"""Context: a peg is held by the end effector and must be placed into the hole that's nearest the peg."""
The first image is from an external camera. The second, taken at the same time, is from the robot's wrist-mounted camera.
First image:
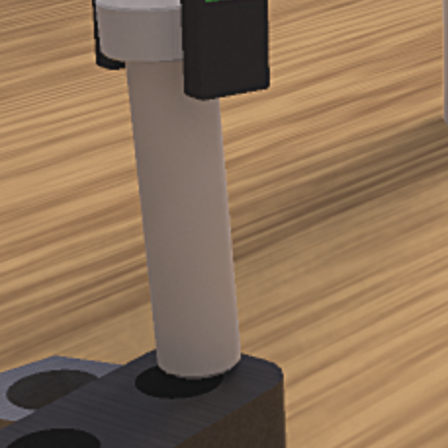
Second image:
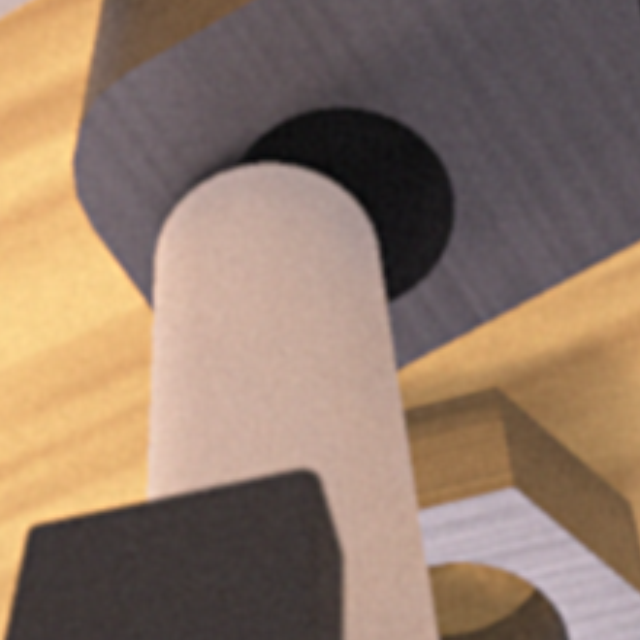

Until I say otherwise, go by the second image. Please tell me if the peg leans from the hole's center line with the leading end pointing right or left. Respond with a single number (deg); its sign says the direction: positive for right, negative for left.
-2
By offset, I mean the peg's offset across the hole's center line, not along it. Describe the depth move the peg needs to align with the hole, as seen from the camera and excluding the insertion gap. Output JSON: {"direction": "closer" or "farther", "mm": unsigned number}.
{"direction": "closer", "mm": 3.5}
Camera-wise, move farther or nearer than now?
Nearer
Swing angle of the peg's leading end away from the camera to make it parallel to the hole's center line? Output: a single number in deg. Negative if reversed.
0
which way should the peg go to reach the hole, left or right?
right
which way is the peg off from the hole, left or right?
left
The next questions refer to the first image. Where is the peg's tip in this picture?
x=199, y=362
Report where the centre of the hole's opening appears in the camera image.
x=179, y=379
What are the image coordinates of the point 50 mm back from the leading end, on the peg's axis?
x=178, y=146
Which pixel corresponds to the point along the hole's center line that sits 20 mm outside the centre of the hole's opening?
x=173, y=294
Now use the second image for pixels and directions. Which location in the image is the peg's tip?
x=266, y=258
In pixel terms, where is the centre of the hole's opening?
x=339, y=212
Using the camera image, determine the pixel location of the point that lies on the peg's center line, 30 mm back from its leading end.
x=278, y=452
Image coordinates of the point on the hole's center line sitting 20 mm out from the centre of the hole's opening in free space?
x=346, y=332
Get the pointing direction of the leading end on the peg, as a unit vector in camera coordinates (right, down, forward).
[-0.06, -0.42, 0.91]
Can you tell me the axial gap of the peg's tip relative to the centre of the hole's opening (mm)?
1.3 mm
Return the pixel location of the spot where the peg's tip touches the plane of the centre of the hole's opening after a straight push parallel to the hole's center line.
x=266, y=251
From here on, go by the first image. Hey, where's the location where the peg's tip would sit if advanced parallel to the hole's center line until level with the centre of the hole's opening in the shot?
x=200, y=368
